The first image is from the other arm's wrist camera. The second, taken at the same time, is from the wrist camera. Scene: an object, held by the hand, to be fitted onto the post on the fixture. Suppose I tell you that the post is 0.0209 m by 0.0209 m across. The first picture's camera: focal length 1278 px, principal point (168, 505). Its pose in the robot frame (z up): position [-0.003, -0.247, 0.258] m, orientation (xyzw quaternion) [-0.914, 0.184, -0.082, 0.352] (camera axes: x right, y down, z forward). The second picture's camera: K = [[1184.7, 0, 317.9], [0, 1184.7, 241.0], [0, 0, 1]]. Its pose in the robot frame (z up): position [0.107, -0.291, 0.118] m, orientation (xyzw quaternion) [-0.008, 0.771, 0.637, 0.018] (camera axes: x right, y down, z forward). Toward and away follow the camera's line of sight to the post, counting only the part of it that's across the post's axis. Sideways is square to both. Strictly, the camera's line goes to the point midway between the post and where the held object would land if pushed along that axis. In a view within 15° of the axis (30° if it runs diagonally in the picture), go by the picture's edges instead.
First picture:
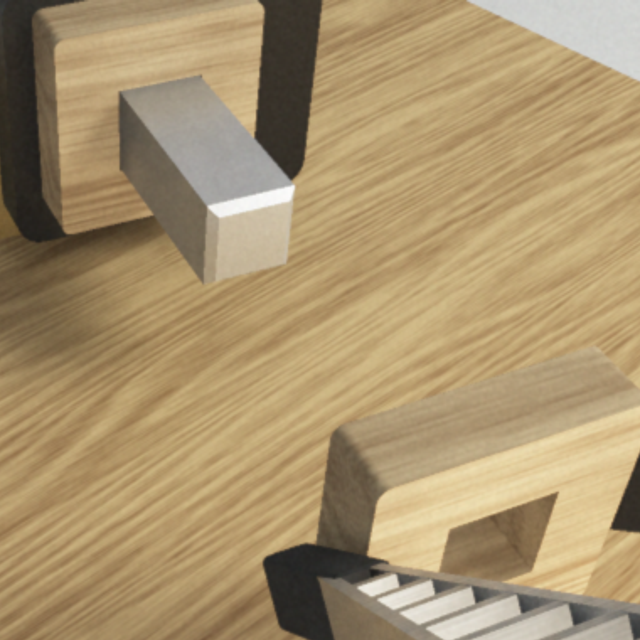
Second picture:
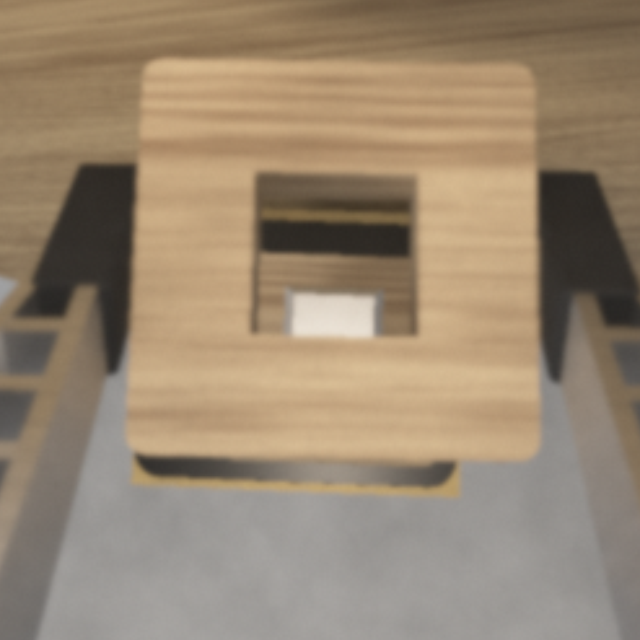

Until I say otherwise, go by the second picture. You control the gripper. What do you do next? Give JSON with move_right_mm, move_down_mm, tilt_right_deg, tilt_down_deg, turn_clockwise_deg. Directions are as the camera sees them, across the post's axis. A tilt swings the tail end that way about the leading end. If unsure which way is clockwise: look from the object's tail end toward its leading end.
{"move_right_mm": -0.3, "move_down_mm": -0.1, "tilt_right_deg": 0, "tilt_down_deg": 0, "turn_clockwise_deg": 1}
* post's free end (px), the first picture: (252, 241)
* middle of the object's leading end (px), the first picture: (445, 490)
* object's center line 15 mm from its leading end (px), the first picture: (490, 548)
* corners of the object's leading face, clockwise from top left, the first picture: (330, 426), (602, 341), (536, 540), (304, 623)
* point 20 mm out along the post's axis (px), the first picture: (293, 294)
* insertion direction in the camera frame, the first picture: [-0.39, -0.68, 0.61]
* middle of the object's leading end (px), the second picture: (335, 272)
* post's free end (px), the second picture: (332, 335)
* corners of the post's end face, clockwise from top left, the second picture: (294, 293), (374, 296), (371, 376), (291, 373)
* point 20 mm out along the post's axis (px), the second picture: (332, 323)
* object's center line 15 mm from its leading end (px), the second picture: (335, 254)
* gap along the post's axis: 80.7 mm
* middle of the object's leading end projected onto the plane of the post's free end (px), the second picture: (334, 335)
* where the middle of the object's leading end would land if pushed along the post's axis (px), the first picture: (251, 241)
